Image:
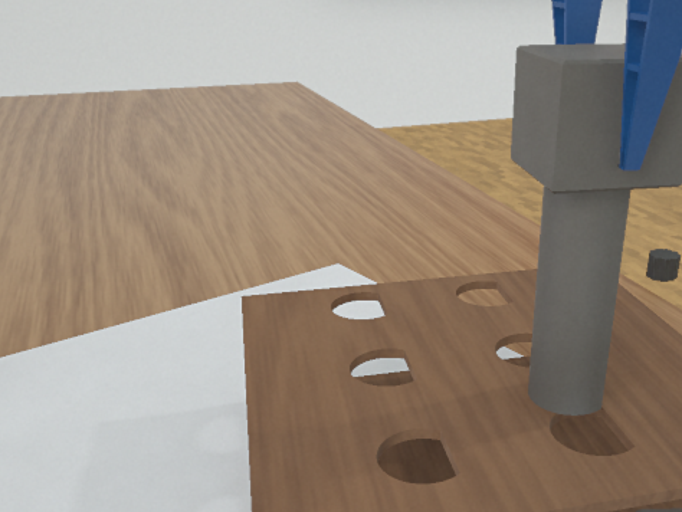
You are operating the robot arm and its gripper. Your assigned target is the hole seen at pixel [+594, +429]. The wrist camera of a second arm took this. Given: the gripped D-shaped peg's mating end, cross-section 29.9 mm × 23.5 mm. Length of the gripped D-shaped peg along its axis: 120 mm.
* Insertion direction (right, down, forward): [-0.01, 0.88, 0.48]
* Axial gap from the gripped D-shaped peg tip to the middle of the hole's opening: 0.9 mm
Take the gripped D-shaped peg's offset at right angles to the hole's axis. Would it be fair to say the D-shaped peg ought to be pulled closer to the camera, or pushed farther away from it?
pulled
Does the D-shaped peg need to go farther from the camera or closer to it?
Closer to the camera, by 20.7 mm.
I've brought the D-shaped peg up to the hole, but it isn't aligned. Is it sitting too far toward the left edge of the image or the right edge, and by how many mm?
The left edge, 11.0 mm
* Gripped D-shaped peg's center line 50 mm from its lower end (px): (580, 270)
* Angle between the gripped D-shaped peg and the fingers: 0°
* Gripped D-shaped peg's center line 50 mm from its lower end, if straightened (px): (580, 270)
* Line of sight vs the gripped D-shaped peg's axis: 59°
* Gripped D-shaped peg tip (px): (567, 393)
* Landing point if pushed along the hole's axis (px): (567, 395)
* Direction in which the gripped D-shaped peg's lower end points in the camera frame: [-0.01, 0.88, 0.48]
